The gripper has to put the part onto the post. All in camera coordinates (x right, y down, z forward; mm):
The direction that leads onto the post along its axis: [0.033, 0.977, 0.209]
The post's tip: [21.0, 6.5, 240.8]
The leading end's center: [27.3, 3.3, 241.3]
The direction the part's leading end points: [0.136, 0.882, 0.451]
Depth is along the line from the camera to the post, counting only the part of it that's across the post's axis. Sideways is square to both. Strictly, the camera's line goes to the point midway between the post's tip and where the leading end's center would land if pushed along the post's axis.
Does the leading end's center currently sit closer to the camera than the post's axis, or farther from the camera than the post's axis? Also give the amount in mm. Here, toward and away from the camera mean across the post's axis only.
farther, 1.8 mm

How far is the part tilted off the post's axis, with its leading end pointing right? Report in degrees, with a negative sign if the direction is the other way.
5

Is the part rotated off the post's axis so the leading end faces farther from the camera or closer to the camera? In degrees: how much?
farther, 15°

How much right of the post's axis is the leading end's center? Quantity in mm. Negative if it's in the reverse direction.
6.2
